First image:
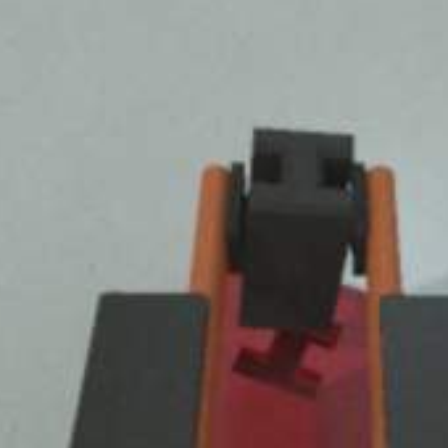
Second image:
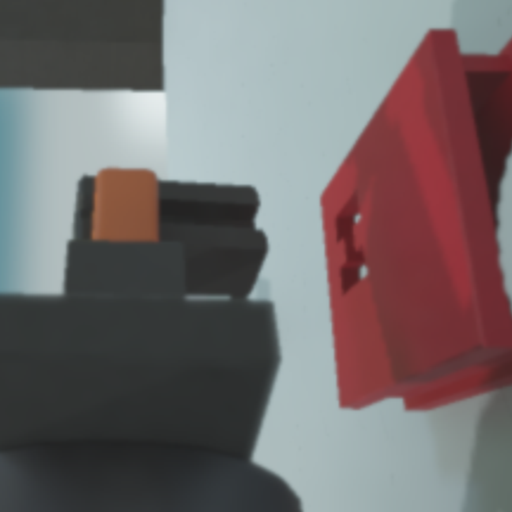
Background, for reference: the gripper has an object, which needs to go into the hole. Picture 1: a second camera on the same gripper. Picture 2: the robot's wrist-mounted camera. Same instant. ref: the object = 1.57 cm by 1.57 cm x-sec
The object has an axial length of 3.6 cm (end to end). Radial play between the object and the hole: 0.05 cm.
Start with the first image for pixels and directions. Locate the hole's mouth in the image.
(288,348)

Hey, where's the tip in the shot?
(284,293)

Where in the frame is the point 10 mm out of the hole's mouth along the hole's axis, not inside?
(286,319)

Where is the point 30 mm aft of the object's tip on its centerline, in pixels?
(300,189)

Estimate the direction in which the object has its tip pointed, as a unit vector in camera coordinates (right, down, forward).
[-0.09, 0.69, 0.72]

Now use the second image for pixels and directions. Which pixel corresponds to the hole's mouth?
(349,244)

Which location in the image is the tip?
(255,242)

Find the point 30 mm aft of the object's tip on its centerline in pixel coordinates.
(103,233)

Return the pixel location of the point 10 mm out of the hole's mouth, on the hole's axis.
(298,242)

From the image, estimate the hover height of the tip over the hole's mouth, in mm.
18.3 mm

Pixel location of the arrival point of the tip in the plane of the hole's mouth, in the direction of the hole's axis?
(349,244)

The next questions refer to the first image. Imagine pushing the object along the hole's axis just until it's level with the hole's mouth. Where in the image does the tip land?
(287,348)

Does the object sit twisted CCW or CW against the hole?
It sits twisted 21° CCW.

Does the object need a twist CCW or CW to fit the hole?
It needs a 21° twist CW.

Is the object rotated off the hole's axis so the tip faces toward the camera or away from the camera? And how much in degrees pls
Away, 3°

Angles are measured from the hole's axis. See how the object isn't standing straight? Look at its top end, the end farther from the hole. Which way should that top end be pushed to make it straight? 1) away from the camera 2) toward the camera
1
